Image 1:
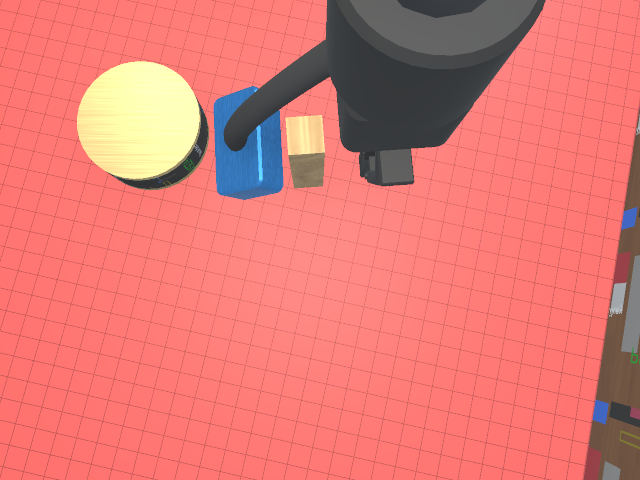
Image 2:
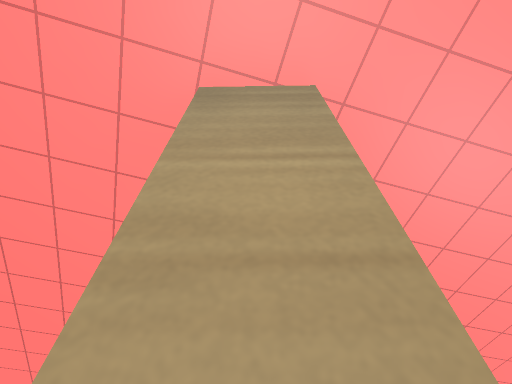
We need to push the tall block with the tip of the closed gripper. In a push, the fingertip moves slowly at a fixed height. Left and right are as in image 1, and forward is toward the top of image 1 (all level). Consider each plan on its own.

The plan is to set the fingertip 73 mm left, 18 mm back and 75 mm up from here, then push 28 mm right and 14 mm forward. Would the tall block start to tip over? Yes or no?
Yes

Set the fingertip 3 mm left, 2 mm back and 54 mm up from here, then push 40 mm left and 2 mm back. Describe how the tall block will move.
It starts to tip over.

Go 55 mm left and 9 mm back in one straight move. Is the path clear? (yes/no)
no
